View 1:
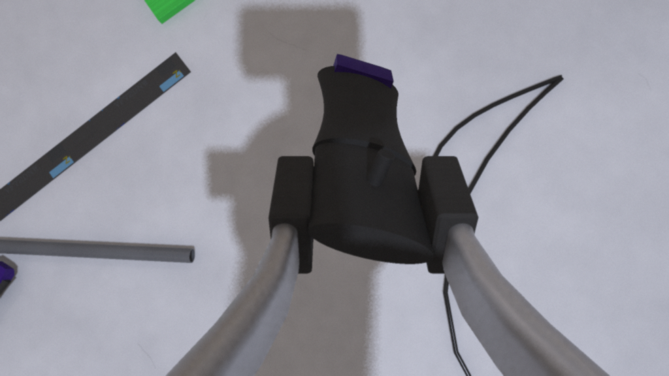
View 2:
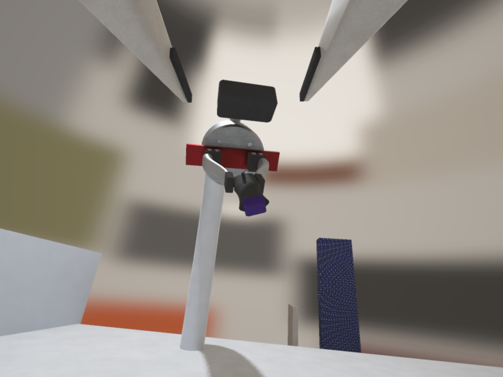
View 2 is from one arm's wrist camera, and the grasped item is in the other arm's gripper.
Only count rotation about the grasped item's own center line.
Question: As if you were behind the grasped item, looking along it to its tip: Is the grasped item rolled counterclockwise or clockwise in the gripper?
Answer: clockwise
